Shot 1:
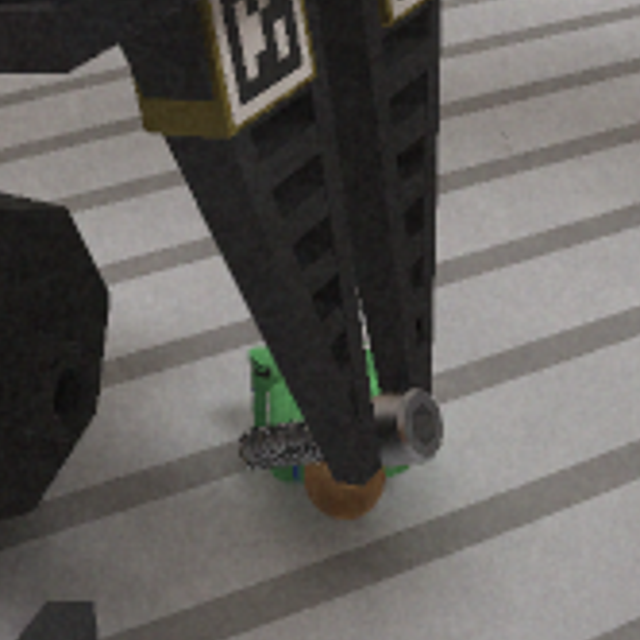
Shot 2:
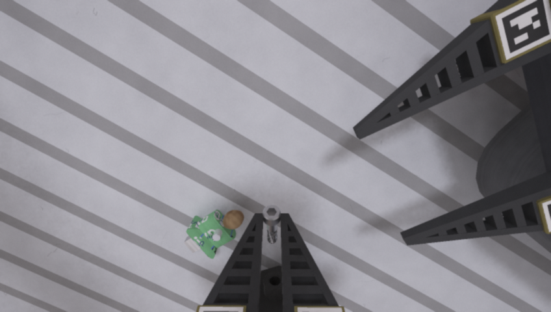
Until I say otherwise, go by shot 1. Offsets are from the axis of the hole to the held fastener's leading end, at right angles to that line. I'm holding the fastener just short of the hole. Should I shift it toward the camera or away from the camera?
I should shift it toward the camera.

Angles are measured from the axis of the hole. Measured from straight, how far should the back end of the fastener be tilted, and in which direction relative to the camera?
17°, away from the camera

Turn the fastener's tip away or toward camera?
toward

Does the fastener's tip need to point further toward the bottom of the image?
No

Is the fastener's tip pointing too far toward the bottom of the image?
Yes

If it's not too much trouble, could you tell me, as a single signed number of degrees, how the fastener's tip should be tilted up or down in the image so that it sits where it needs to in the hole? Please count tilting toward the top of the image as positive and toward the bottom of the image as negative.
+18°
